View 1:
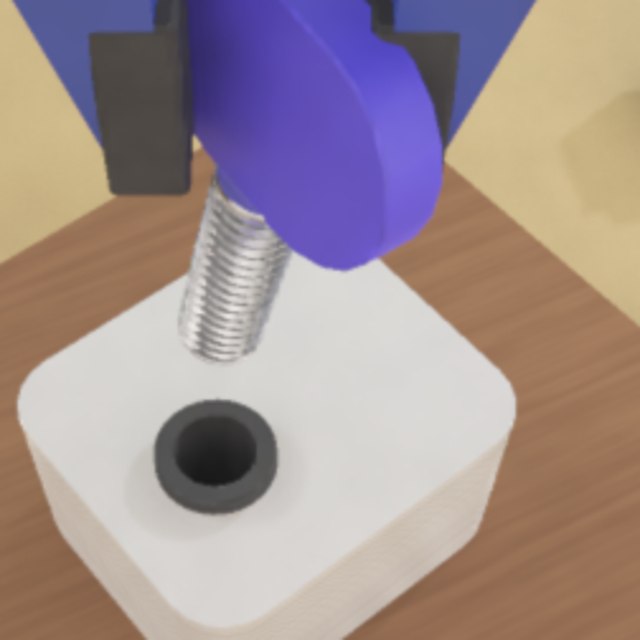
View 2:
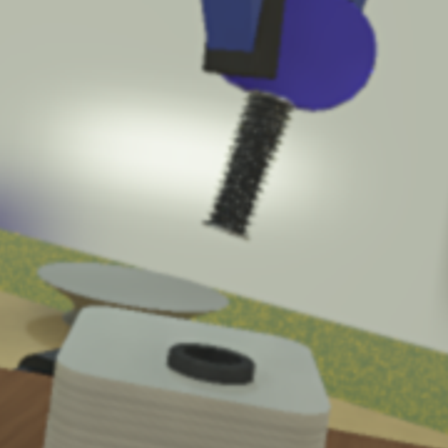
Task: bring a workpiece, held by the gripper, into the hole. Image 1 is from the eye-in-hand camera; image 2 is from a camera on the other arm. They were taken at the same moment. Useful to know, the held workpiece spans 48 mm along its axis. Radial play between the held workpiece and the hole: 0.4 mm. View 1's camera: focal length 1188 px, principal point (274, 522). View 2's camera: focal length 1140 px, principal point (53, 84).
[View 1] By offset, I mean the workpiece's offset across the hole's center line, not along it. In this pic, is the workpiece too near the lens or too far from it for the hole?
Too far

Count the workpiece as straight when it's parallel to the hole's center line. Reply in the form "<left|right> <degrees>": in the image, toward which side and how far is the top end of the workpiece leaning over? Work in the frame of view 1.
right 11

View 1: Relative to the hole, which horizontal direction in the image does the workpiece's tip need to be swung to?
Right

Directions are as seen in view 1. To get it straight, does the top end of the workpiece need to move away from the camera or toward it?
Away

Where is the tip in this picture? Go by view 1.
(219, 330)

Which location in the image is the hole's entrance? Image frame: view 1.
(215, 449)

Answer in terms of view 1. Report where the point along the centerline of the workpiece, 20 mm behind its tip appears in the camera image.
(251, 222)

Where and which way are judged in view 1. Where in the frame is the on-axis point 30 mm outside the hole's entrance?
(203, 304)

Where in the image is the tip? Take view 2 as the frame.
(225, 232)

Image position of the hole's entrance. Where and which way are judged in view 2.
(212, 355)

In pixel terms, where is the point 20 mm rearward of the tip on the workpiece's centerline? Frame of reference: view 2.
(259, 131)

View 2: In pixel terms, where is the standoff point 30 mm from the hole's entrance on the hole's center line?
(236, 194)

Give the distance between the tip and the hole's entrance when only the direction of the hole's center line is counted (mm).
22.4

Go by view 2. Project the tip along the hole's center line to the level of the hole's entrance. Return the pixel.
(207, 350)

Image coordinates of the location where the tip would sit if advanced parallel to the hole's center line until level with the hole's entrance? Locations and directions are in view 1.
(226, 434)

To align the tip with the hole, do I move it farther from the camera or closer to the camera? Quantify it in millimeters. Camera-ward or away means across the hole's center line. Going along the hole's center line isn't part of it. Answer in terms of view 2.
2.5 mm closer

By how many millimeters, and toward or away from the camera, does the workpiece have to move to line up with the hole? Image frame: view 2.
2.5 mm toward the camera.
